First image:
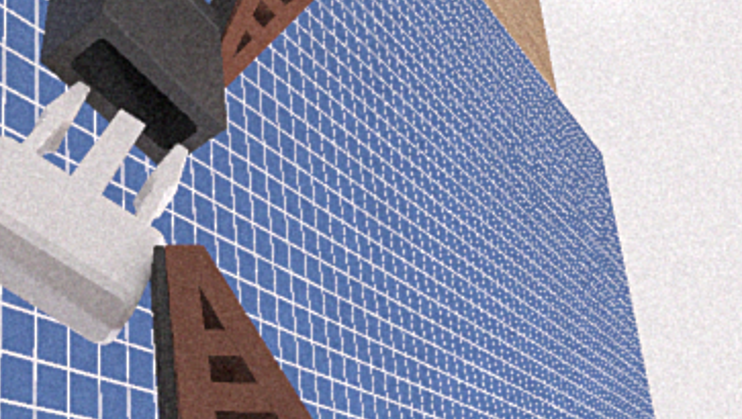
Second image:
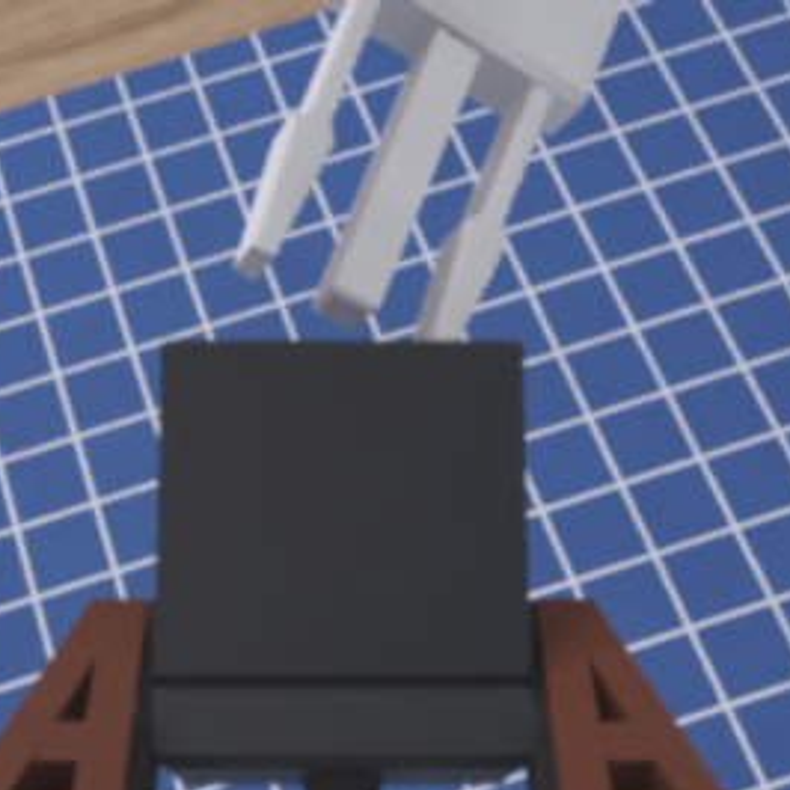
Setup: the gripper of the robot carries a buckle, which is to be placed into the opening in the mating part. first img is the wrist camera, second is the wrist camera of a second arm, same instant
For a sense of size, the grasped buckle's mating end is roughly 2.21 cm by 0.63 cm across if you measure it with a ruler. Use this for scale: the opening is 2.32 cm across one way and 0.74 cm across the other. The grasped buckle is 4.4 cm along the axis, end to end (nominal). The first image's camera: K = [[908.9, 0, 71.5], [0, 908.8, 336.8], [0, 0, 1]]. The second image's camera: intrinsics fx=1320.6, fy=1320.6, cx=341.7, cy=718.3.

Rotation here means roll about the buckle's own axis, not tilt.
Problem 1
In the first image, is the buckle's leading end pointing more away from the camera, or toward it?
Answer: away
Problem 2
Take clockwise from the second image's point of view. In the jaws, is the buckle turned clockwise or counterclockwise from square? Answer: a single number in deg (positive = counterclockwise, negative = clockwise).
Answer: 26
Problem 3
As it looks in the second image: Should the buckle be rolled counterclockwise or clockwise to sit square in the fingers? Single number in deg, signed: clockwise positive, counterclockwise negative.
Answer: 26
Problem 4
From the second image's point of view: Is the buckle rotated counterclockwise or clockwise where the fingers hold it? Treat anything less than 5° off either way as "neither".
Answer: counterclockwise
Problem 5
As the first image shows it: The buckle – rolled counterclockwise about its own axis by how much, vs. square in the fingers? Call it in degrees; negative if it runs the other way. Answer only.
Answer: -26
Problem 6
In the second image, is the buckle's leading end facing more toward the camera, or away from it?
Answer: toward
